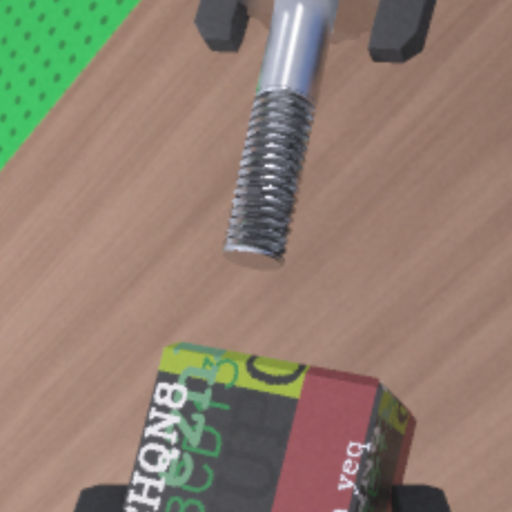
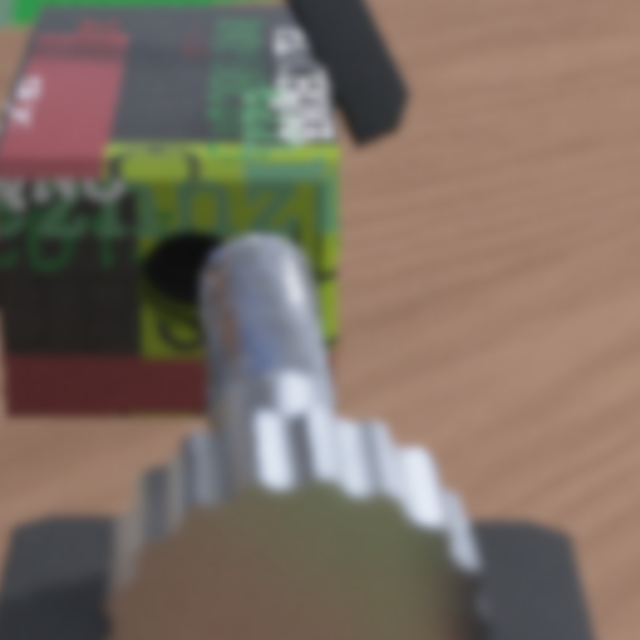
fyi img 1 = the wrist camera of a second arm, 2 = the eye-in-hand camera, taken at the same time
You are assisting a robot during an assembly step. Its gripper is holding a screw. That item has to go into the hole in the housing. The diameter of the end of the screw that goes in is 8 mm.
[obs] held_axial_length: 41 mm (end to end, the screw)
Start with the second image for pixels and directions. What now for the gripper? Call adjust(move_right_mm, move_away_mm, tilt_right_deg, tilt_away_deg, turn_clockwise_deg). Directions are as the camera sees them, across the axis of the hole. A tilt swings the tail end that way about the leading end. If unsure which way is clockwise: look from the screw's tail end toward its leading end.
adjust(-4.8, 5.5, -2, 0, 0)
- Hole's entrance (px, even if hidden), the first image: [280, 371]
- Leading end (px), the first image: [252, 260]
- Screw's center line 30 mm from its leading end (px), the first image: [301, 29]
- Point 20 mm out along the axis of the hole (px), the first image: [318, 217]
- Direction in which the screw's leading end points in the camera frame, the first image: [-0.20, 0.98, -0.09]
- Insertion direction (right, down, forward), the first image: [-0.24, 0.97, -0.08]
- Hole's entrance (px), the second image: [192, 281]
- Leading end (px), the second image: [258, 284]
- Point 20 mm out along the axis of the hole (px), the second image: [185, 409]
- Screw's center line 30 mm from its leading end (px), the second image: [284, 521]
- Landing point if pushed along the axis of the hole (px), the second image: [256, 216]
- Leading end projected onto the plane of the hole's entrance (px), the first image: [228, 354]
